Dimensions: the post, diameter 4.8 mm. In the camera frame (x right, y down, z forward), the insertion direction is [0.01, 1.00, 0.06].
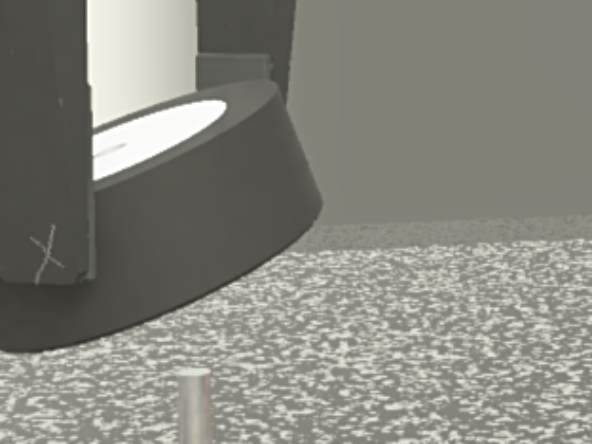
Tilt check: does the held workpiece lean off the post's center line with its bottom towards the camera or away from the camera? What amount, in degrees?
away, 4°
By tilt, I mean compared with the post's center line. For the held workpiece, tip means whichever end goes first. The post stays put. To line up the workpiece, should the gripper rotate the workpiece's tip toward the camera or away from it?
Rotate the tip 4° toward the camera.
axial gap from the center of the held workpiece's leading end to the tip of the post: 15.1 mm
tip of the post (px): (193, 371)
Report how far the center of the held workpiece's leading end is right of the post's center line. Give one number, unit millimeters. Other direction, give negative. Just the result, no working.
-4.5
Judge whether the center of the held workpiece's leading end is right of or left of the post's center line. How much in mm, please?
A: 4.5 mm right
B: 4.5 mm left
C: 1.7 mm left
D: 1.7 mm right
B
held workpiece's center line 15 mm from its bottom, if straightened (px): (157, 166)
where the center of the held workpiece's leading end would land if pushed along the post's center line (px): (162, 374)
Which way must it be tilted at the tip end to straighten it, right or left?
left
